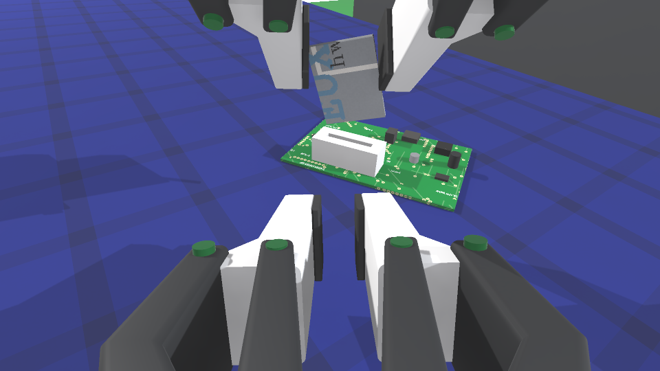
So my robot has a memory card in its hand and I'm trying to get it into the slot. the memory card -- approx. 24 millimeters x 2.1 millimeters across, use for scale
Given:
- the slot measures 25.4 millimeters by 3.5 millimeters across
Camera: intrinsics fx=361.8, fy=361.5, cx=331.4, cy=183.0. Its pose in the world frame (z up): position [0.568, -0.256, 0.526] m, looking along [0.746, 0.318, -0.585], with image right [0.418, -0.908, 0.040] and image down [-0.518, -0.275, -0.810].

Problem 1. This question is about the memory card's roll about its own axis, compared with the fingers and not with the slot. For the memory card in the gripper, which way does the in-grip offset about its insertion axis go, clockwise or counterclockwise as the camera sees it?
clockwise

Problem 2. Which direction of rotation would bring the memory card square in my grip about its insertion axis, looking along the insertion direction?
Counterclockwise

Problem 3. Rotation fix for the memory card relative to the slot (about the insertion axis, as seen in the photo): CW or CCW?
CW

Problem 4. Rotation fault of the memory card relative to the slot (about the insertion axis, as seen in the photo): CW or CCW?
CCW

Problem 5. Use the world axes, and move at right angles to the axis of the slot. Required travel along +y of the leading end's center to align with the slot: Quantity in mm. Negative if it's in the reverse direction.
+14.2

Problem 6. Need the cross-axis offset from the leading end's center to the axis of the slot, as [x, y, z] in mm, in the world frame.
[32.5, 14.2, 0.0]

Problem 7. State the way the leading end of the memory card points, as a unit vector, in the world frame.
[0.18, -0.21, -0.96]

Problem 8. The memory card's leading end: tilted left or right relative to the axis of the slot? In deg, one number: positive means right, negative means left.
+15

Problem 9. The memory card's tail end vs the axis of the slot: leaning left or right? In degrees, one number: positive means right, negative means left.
-15

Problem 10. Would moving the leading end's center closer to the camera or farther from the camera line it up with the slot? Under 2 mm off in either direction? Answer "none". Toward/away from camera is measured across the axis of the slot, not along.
farther

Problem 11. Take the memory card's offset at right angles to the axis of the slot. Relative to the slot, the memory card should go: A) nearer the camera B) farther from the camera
B

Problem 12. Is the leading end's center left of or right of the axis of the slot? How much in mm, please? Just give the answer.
right, 2.2 mm

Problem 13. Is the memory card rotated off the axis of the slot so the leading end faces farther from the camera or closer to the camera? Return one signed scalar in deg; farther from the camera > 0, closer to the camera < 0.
+6

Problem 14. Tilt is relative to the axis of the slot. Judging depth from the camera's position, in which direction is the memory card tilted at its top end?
Toward the camera's position

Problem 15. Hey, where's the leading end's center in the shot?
[355, 119]

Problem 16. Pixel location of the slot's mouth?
[349, 139]

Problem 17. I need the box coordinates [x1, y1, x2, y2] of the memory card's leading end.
[326, 114, 385, 124]

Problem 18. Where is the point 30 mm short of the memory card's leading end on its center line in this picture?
[340, 46]

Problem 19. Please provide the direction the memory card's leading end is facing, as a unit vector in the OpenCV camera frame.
[0.22, 0.74, 0.63]

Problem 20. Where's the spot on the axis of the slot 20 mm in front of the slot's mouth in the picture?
[351, 104]

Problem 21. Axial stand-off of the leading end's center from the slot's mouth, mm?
28.7 mm

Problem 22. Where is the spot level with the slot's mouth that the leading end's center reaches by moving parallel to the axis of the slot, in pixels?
[350, 177]

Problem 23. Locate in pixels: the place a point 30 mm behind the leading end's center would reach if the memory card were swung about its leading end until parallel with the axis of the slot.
[362, 42]

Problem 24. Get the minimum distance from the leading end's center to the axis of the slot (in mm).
35.4 mm
